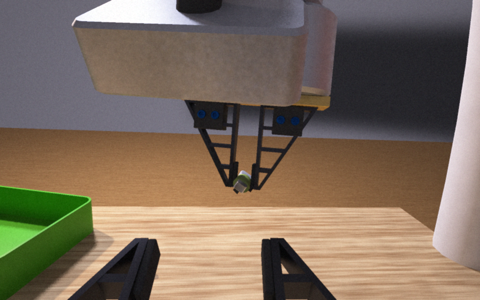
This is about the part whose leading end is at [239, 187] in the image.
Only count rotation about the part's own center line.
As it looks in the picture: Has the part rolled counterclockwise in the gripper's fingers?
No
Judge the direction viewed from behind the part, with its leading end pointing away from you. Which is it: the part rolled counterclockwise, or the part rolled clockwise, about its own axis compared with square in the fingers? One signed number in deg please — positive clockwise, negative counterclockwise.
-30
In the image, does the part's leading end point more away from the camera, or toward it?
Toward
